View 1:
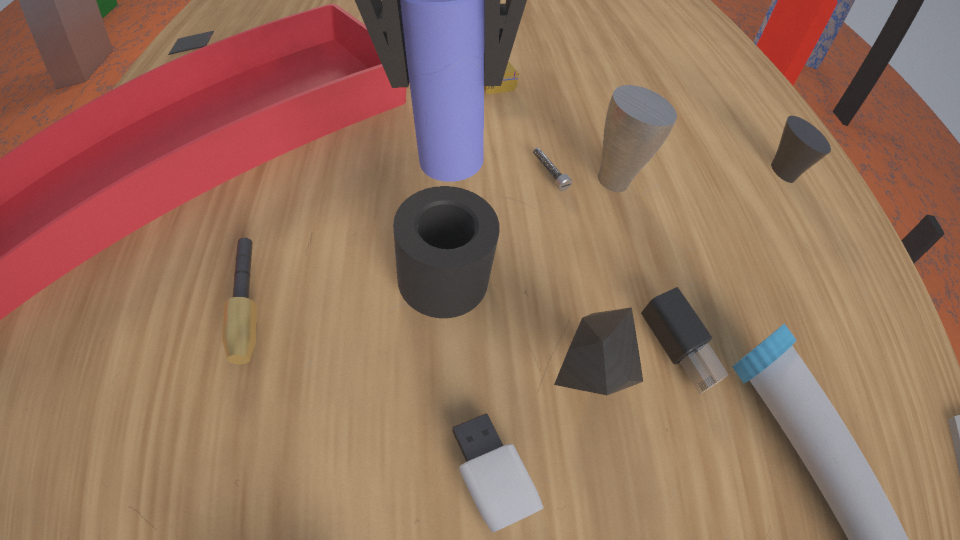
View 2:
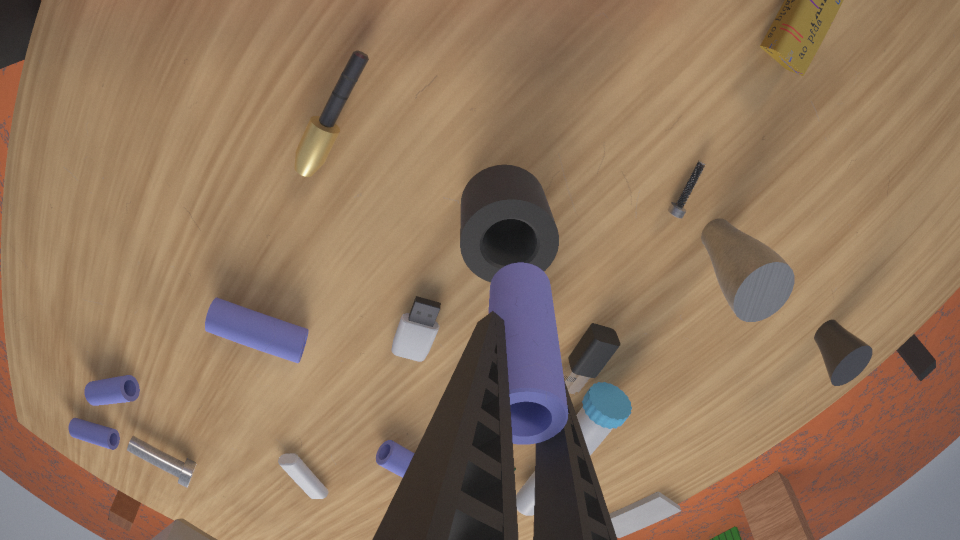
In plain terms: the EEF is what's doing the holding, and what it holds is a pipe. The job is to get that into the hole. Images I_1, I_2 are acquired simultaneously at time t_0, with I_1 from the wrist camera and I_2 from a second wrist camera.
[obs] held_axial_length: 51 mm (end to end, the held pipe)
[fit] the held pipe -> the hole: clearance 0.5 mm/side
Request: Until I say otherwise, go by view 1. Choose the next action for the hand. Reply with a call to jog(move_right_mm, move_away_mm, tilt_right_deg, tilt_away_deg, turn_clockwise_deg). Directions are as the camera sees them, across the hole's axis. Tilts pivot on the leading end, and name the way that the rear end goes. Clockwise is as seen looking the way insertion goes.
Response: jog(0.1, -1.1, 6, 1, 0)
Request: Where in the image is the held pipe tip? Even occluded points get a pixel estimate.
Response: (451, 159)
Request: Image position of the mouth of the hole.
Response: (446, 223)
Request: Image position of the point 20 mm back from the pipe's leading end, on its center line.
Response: (447, 100)
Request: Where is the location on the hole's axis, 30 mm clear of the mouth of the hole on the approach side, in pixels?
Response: (452, 153)
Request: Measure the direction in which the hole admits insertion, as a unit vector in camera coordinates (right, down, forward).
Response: [-0.10, 0.56, 0.82]
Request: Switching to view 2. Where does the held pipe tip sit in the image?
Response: (520, 289)
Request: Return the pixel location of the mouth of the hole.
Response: (510, 244)
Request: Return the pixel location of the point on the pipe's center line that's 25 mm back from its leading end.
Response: (522, 342)
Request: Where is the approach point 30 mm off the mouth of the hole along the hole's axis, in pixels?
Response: (518, 297)
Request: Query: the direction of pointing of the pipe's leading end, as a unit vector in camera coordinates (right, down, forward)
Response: [0.05, -0.50, 0.86]
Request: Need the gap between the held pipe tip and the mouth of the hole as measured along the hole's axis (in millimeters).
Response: 26.9
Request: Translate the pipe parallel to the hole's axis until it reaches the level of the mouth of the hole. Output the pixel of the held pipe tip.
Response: (512, 242)
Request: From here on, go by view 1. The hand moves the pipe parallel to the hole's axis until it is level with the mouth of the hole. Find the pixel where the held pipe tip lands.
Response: (446, 221)
